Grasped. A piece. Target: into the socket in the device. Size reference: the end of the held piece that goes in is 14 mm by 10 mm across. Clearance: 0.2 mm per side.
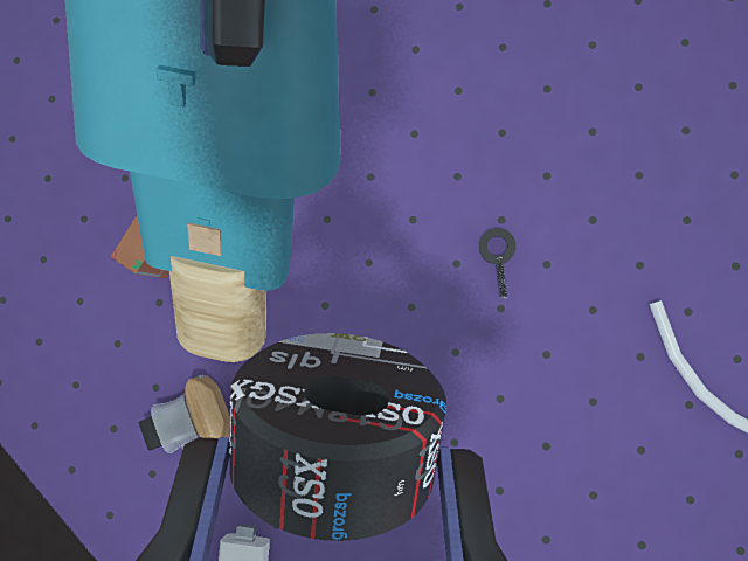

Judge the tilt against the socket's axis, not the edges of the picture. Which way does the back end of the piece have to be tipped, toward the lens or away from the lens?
Away from the lens
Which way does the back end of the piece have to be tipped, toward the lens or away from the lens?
Away from the lens
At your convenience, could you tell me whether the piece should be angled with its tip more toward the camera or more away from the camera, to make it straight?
Toward
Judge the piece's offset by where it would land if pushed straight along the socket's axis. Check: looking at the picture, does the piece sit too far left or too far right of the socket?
Too far left
